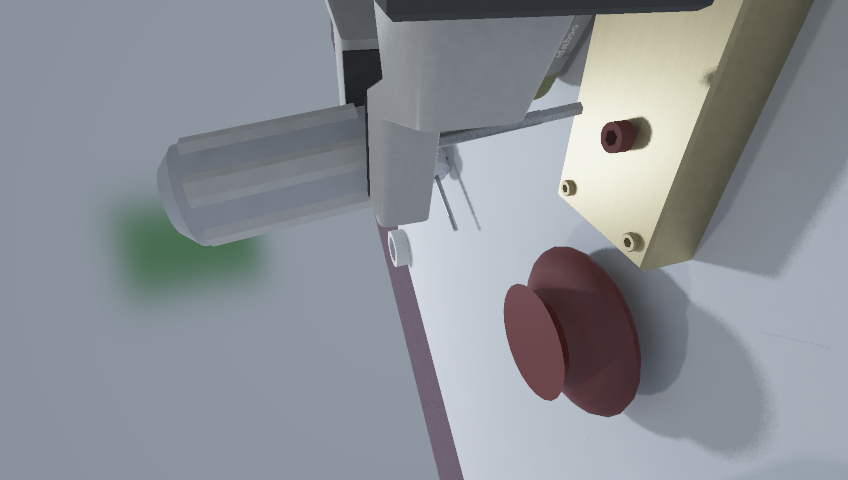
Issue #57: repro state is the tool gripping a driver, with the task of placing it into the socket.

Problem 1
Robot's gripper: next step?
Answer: Swing the driver's rear end 5° toward the top of the picture and 2° to the near side, pivoting on its tip. Twist it 6° counterclockwise, as seen from its rear end. Shift the driver 8 mm toward the bottom of the picture and 3 mm to the far side. Then push it straight in.
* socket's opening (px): (610, 137)
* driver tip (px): (579, 108)
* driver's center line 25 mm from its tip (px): (476, 131)
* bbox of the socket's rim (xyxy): [605, 130, 616, 145]
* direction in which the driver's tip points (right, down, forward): [0.95, -0.26, 0.19]
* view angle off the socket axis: 51°
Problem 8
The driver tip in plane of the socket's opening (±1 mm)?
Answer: no
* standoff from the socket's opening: 10 mm
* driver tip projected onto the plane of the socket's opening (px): (618, 103)
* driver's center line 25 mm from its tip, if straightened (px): (476, 120)
